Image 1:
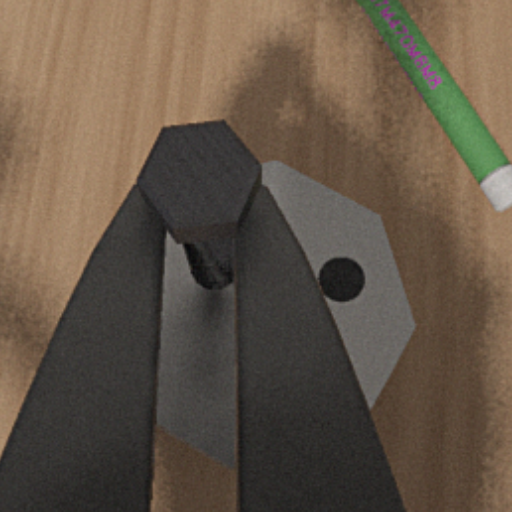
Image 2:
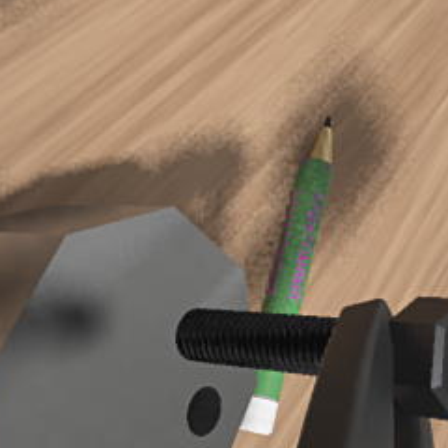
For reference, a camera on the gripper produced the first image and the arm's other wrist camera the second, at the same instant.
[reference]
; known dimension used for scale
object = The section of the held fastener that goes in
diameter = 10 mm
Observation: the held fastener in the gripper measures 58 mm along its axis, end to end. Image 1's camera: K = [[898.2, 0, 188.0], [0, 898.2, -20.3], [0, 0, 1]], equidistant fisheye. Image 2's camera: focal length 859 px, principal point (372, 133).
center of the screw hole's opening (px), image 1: (341, 279)
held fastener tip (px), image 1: (214, 267)
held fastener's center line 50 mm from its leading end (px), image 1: (201, 188)
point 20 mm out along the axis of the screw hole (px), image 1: (354, 256)
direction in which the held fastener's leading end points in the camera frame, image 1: [0.07, 0.53, 0.85]
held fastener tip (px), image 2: (193, 334)
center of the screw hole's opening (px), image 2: (204, 411)
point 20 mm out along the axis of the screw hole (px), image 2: (276, 425)
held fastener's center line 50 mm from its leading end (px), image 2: (420, 355)
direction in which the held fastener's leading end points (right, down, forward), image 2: [-0.82, 0.07, 0.57]
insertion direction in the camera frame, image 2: [-0.83, 0.04, 0.55]
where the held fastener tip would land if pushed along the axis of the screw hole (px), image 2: (138, 327)
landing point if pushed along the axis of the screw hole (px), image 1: (214, 284)
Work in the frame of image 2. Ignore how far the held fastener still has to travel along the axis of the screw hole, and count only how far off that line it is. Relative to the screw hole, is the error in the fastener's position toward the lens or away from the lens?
Toward the lens
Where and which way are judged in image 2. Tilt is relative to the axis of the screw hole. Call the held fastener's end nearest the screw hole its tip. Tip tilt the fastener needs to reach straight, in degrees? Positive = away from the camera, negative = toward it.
-1.8°
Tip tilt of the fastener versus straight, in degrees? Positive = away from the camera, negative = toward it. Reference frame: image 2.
+1.8°
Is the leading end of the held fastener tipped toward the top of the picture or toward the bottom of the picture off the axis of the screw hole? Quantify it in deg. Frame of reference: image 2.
down, 1.2°
